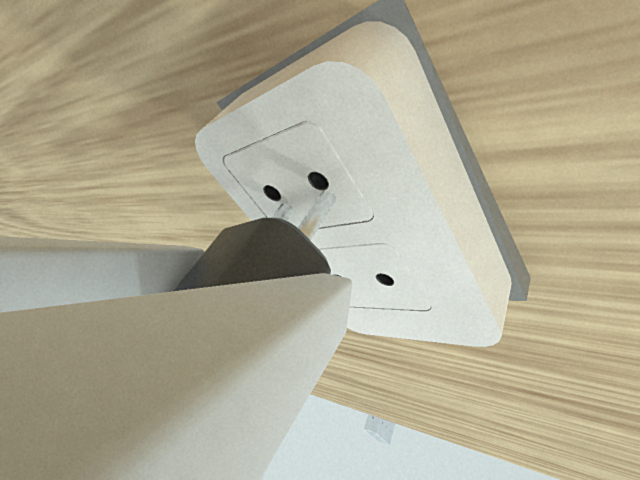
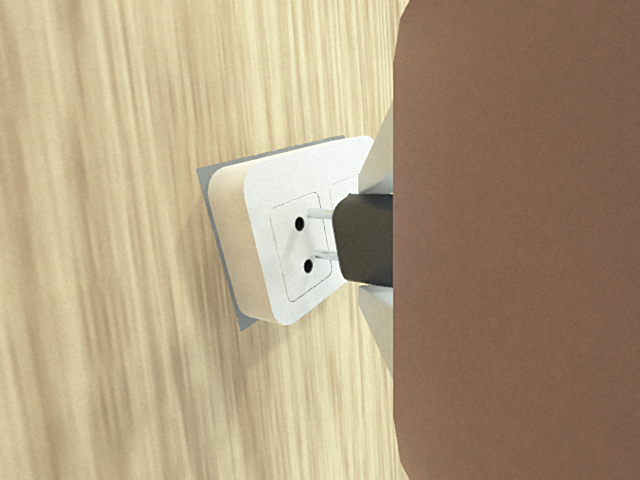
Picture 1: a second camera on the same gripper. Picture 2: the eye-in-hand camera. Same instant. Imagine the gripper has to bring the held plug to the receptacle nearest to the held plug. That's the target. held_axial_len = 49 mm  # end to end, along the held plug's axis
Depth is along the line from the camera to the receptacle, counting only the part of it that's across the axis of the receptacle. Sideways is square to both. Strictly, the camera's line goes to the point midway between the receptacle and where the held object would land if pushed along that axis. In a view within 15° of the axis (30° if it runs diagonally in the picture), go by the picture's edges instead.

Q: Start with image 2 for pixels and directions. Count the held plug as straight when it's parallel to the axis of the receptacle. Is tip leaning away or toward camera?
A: toward
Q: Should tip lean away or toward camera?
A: away
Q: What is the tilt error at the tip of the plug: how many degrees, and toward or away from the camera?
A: 4° toward the camera
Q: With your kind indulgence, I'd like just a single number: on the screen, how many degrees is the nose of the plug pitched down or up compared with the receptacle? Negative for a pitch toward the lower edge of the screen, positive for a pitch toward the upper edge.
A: +3°
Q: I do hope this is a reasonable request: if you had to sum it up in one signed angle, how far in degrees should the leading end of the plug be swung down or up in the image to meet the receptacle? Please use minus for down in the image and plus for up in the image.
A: -3°
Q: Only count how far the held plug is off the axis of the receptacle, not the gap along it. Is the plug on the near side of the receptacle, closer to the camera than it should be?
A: No
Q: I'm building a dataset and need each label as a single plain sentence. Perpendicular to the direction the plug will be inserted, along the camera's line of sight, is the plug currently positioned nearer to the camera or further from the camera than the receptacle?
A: It is positioned further from the camera.
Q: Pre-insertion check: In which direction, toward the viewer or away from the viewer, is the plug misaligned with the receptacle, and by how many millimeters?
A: Away from the viewer, 2.4 mm
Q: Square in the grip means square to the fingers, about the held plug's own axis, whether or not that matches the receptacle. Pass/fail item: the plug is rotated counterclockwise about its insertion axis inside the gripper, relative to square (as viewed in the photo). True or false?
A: True
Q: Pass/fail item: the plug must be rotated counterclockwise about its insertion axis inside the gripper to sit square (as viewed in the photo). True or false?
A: False
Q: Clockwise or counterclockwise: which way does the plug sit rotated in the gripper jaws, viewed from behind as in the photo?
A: Counterclockwise
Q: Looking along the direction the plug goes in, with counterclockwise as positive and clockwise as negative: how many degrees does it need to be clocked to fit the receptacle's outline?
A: -6°
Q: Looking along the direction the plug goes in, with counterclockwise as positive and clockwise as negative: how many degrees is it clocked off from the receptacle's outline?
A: 6°
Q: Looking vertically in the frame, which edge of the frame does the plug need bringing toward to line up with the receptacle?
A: The bottom edge
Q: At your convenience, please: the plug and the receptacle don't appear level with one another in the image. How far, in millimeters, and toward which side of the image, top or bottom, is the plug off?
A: Toward the top, 5.0 mm
